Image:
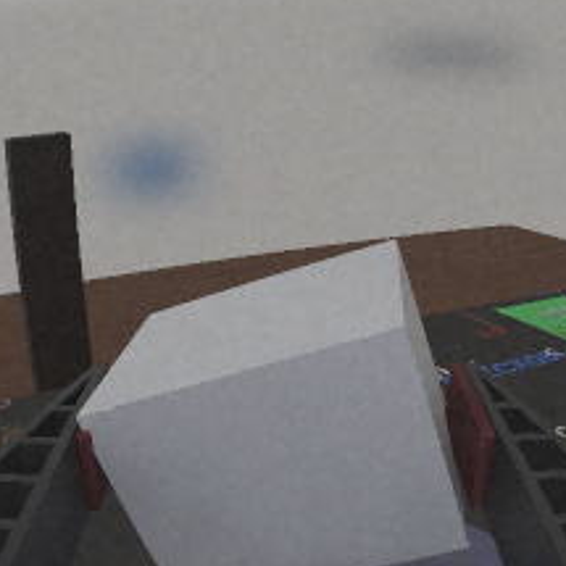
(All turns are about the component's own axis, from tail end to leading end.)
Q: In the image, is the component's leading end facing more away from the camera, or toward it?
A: away
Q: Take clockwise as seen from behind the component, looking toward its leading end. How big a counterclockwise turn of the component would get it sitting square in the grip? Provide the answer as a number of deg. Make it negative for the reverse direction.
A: -19.5
